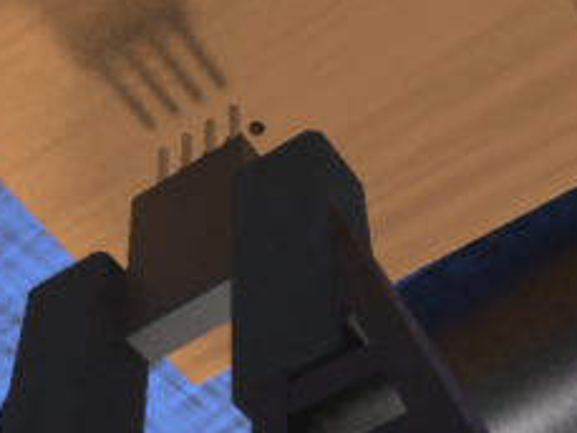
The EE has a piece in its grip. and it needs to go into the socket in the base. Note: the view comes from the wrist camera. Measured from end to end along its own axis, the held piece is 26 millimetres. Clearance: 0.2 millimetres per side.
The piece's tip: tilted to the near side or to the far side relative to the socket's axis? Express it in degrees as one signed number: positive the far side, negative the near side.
1.0

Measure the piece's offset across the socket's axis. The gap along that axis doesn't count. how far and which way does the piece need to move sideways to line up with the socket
2 mm right

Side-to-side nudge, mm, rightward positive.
2 mm

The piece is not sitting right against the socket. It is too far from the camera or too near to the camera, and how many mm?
Too near to the camera, by 3 mm.

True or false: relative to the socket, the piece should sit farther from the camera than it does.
True
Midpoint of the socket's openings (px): (221, 148)
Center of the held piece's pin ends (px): (198, 130)
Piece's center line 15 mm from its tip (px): (198, 229)
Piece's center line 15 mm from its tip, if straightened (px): (193, 232)
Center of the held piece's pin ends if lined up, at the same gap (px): (220, 159)
